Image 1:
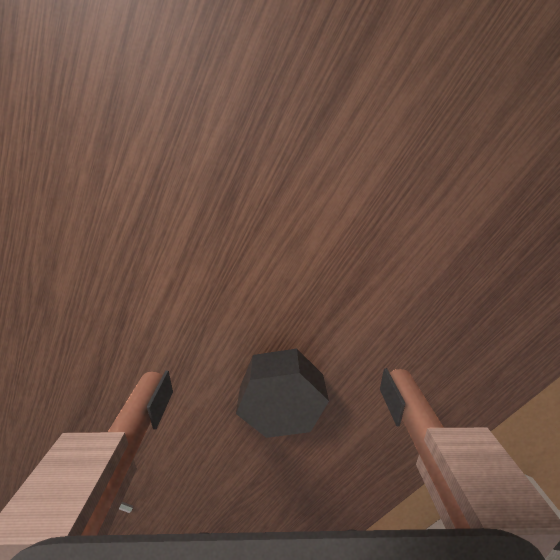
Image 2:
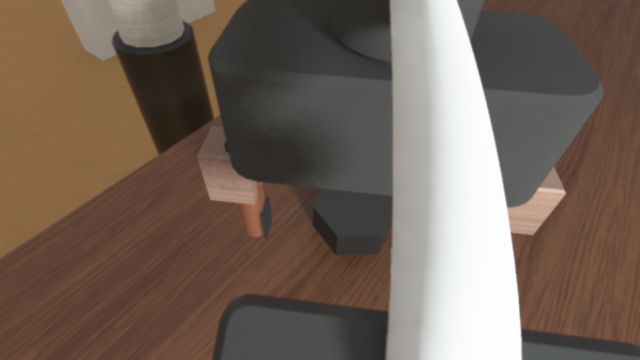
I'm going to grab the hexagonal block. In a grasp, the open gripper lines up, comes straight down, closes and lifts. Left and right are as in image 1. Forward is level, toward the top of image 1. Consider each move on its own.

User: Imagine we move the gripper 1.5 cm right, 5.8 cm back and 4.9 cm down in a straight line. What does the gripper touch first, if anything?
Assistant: The table

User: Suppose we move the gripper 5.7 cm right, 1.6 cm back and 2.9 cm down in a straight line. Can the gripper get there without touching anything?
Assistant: No.

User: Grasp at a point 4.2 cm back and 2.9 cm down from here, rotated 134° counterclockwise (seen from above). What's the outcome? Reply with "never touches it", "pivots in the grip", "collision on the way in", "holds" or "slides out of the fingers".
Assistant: holds
